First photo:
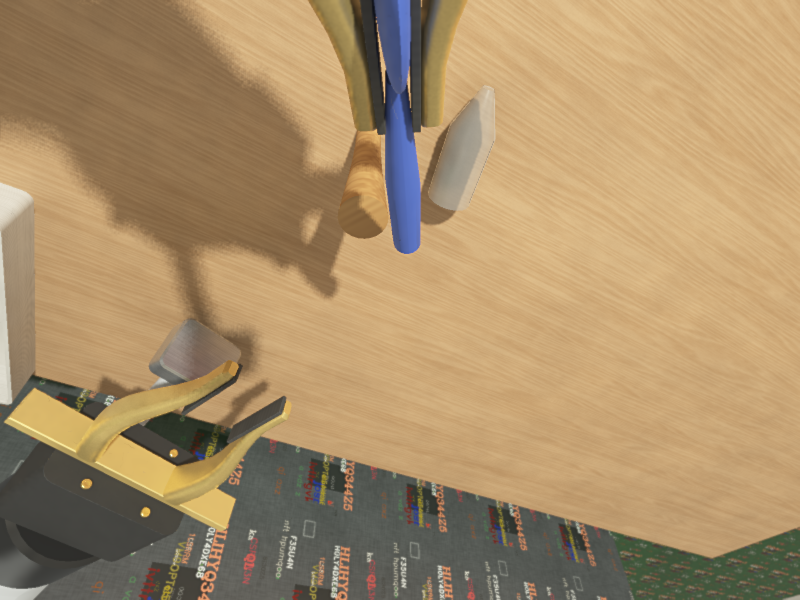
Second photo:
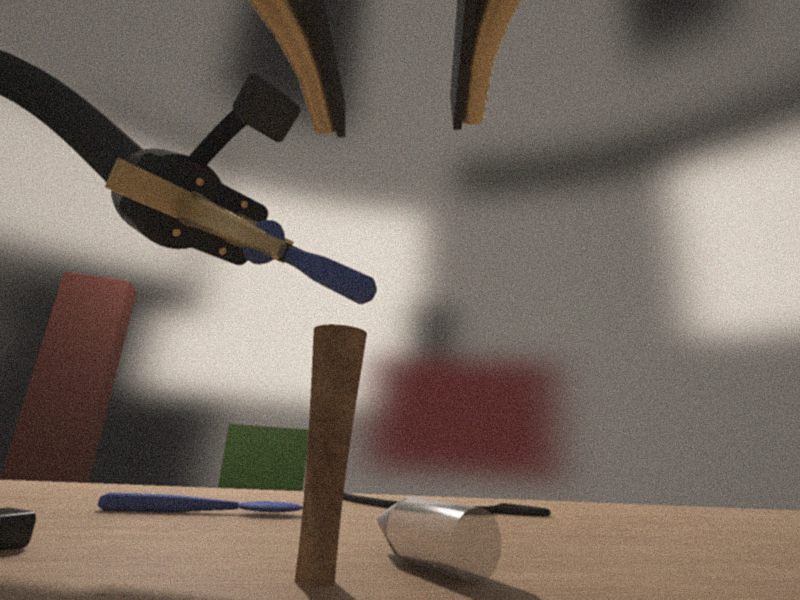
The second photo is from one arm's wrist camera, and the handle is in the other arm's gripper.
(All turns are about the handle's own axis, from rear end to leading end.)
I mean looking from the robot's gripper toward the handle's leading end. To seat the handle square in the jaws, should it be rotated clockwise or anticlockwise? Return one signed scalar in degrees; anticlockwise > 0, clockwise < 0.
-5

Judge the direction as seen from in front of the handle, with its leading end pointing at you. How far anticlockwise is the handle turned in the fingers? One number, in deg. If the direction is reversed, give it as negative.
-5
